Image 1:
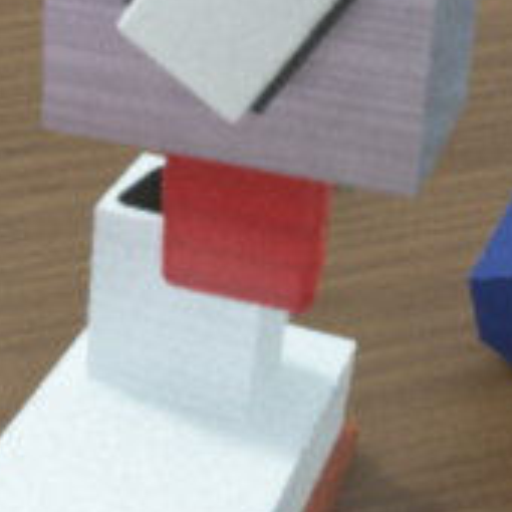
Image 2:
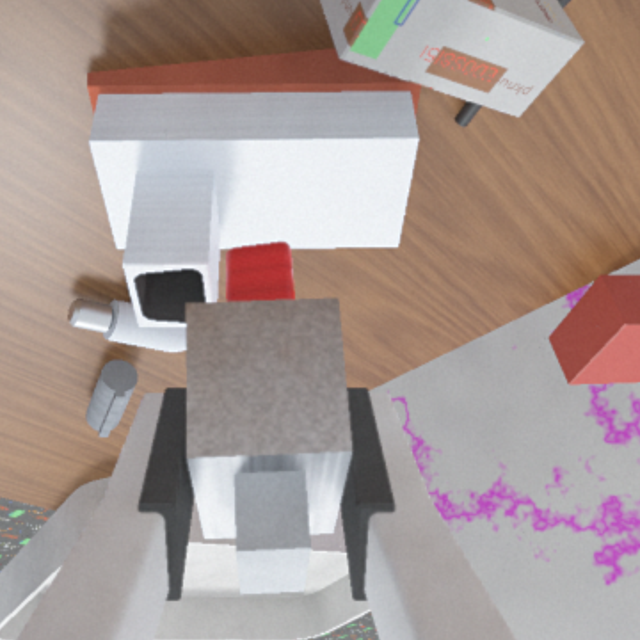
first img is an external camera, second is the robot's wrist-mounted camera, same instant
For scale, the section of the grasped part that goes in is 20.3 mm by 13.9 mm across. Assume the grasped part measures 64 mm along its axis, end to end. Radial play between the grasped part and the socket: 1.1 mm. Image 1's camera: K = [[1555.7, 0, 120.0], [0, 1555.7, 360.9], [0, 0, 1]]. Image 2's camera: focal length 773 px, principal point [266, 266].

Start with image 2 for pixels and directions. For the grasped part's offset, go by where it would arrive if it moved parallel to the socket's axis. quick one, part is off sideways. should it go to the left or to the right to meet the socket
to the left
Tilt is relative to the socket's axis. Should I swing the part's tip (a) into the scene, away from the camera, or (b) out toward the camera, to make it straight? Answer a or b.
a
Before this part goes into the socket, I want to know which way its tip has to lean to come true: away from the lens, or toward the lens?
Away from the lens
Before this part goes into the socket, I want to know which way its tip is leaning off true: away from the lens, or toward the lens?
Toward the lens
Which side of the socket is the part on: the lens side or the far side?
the lens side
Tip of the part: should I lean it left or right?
Right.
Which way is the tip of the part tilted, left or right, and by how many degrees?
Left, 3 degrees
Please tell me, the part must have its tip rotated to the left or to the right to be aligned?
To the right.
